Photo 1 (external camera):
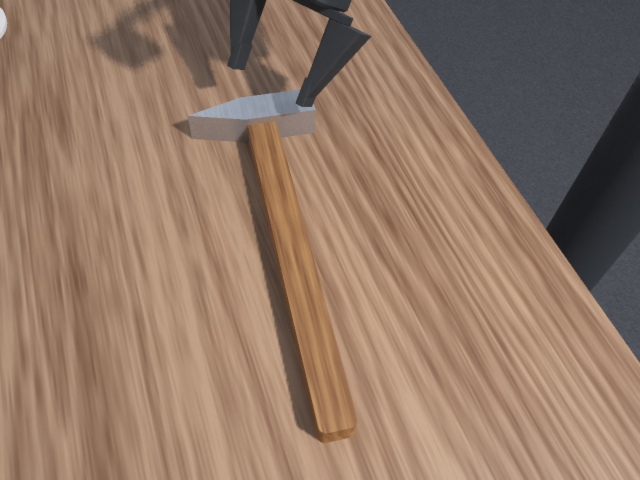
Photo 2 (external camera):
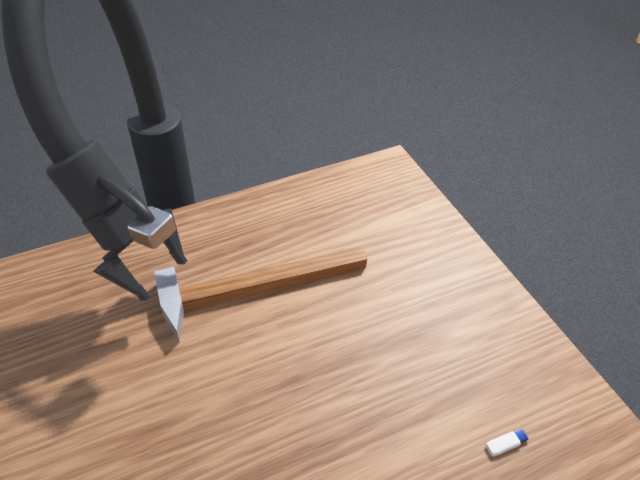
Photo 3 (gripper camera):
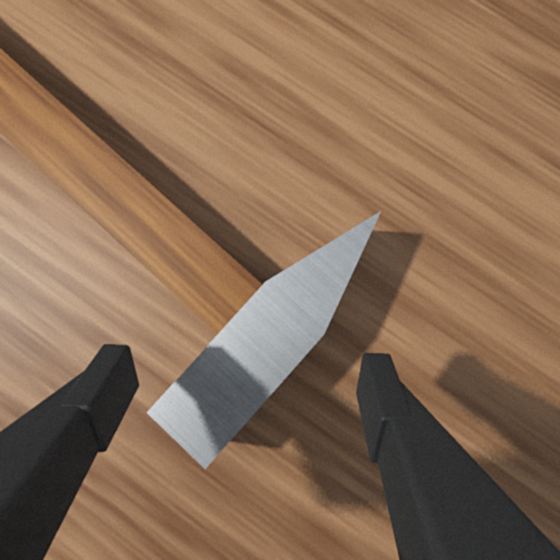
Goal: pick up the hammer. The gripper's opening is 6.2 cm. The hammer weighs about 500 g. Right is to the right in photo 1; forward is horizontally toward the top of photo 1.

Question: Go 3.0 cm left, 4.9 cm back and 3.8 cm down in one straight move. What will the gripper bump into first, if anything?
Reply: The hammer
